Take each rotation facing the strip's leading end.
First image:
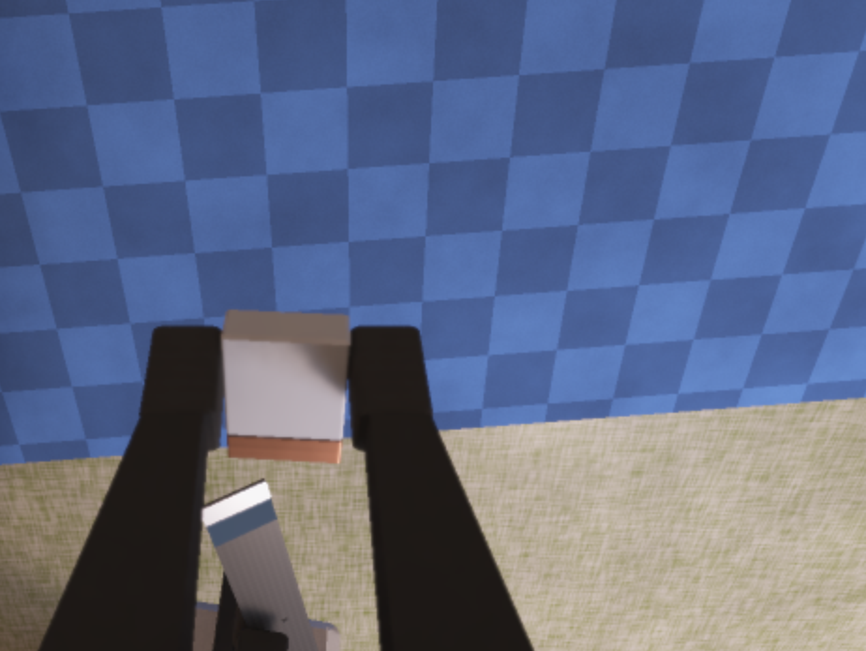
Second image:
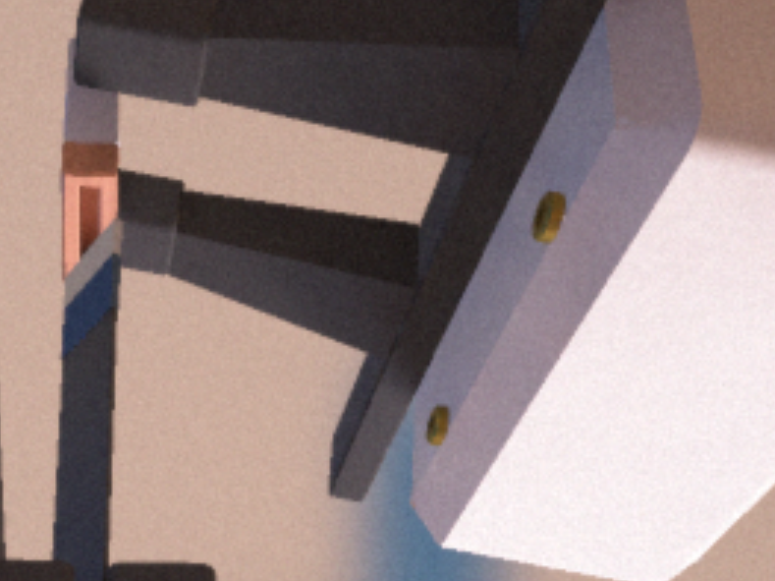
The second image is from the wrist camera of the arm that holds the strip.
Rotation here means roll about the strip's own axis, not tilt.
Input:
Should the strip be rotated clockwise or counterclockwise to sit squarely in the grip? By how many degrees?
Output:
25 degrees clockwise
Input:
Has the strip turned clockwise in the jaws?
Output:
No
